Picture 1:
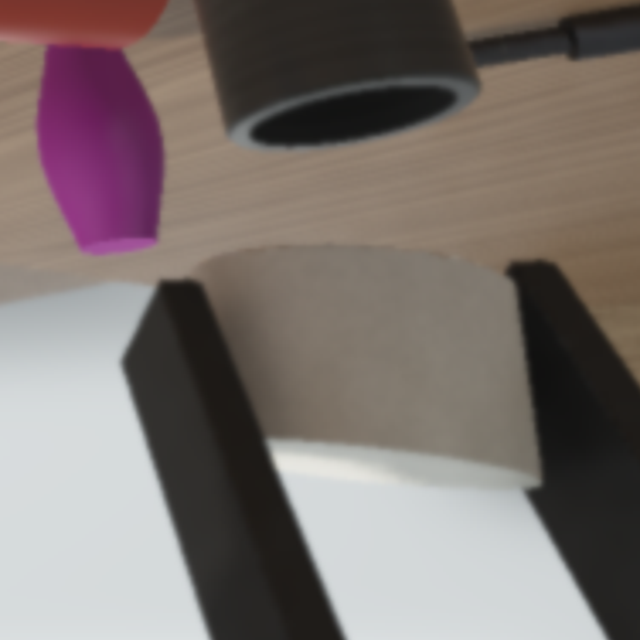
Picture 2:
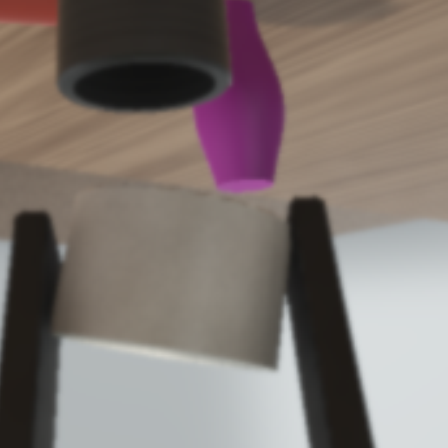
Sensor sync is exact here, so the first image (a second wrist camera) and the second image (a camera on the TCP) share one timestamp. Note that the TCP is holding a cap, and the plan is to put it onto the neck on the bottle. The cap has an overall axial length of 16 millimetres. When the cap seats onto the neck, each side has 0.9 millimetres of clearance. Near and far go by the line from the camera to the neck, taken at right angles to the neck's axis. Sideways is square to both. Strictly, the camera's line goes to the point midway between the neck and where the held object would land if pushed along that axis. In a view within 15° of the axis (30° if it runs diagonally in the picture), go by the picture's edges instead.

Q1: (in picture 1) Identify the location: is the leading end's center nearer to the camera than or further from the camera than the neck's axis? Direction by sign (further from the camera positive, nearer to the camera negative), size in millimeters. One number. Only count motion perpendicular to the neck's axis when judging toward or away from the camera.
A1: 13.7
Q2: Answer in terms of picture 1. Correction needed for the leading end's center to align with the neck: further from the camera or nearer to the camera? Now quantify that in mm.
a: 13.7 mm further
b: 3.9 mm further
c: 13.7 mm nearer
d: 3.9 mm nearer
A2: c
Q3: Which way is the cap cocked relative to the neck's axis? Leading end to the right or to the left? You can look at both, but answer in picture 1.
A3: Right
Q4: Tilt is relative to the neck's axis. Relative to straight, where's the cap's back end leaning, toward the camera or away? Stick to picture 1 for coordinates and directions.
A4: It's leaning toward the camera.
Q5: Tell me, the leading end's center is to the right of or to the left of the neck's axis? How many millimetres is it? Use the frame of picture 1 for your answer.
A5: Left, 3.9 mm
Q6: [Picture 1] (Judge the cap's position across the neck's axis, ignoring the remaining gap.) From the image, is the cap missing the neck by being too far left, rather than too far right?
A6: Yes
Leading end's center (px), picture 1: [341, 282]
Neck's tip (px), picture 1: [349, 118]
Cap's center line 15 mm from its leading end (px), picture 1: [354, 458]
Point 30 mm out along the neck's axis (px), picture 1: [464, 517]
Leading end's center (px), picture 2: [183, 213]
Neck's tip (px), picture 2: [144, 87]
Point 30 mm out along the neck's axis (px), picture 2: [156, 393]
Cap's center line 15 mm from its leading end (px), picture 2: [163, 348]
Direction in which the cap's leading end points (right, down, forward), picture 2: [0.15, -0.91, 0.40]
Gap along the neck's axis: 11.0 mm
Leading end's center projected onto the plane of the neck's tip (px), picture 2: [178, 123]
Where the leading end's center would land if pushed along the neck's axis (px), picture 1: [309, 164]
